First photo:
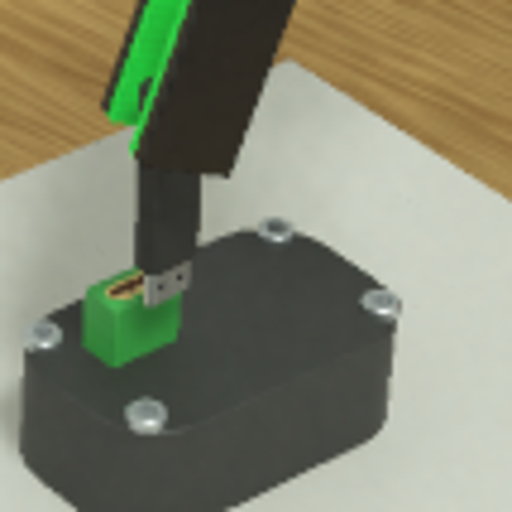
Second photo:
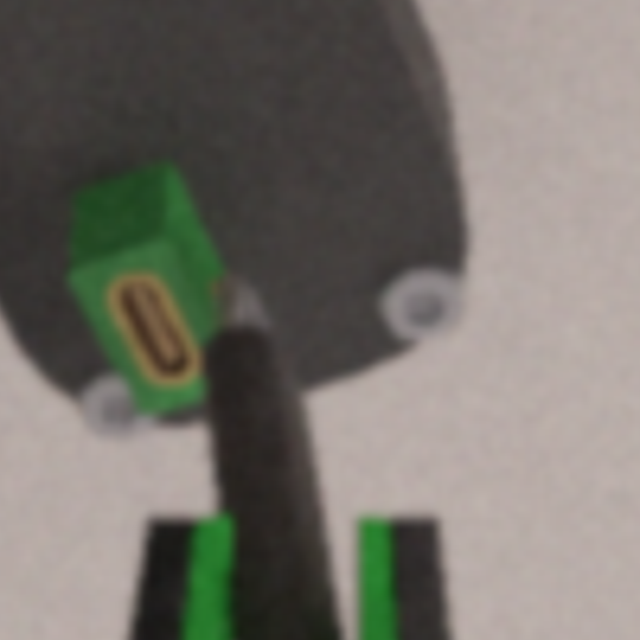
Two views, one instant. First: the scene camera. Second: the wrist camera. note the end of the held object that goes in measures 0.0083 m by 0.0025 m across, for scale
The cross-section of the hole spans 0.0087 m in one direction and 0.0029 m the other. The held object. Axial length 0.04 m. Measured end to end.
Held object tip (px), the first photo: (165, 294)
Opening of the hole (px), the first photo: (133, 285)
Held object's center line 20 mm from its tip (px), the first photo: (168, 190)
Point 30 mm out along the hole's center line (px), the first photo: (144, 119)
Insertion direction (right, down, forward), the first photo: [-0.01, 0.84, 0.54]
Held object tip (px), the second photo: (244, 315)
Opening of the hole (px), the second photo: (154, 330)
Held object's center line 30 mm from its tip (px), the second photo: (286, 618)
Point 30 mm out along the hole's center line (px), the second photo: (145, 608)
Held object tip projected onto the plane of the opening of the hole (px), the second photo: (244, 296)
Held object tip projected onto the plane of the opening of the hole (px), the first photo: (164, 306)
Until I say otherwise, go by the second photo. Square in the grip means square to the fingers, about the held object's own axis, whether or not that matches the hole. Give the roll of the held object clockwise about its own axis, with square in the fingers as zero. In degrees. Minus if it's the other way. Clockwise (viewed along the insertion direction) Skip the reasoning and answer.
-20
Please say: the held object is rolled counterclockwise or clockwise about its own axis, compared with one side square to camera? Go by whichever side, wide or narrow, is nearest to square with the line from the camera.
Counterclockwise
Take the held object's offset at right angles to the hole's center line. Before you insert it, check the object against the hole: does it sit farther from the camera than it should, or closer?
Closer
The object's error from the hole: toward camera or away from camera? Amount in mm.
Toward camera, 2.9 mm.
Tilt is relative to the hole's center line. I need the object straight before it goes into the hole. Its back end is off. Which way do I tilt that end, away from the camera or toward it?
Toward the camera.
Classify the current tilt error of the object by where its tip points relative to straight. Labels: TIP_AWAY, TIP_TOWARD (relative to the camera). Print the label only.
TIP_TOWARD
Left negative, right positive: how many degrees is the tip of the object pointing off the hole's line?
-4°
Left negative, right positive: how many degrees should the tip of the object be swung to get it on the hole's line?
4°
